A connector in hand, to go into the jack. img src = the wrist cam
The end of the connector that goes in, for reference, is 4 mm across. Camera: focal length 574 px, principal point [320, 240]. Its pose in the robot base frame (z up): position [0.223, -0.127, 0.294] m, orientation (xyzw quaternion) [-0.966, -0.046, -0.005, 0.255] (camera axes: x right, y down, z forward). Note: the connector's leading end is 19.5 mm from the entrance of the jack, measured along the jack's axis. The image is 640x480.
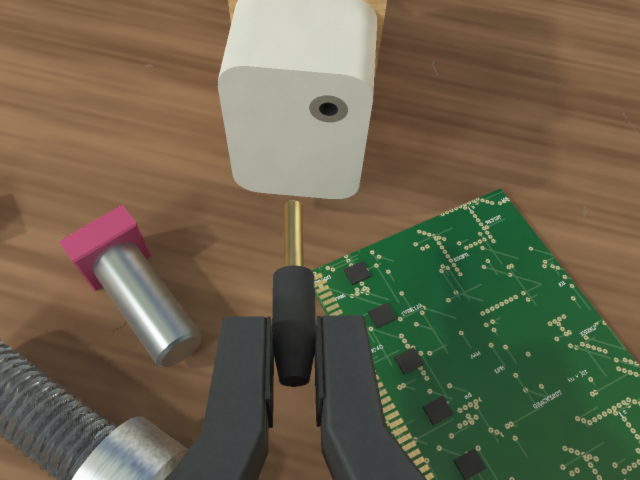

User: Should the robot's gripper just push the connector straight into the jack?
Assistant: No. Tilt the connector's rear end 6° to the left and 5° further from the camera, pivoting on its leading end. Shift the connector 0.52 cm to the right and 0.93 cm nearer to the camera. Then guide it straight in.
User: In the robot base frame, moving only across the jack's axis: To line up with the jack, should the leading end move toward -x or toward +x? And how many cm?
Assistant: 0.57 cm +x
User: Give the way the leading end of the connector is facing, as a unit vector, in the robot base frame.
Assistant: [-0.11, 0.99, -0.08]
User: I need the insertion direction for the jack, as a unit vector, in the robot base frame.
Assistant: [0.00, 1.00, 0.00]
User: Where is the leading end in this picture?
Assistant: [293, 204]
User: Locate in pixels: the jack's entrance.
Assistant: [328, 109]
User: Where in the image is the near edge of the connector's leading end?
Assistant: [293, 200]
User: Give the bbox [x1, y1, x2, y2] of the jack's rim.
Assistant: [319, 102, 338, 115]
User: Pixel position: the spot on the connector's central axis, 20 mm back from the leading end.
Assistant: [293, 285]
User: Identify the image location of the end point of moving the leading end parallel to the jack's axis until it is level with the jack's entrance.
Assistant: [302, 133]
